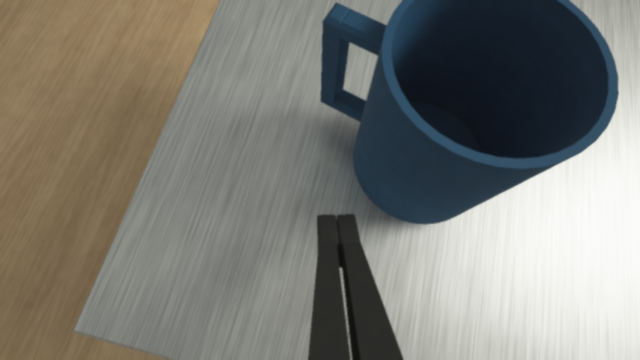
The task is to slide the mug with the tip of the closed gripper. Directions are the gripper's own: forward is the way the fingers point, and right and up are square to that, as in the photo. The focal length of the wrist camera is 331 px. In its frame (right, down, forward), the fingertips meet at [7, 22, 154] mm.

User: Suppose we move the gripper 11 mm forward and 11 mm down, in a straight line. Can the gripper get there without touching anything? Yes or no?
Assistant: Yes

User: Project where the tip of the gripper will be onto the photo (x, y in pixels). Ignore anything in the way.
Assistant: [334, 231]
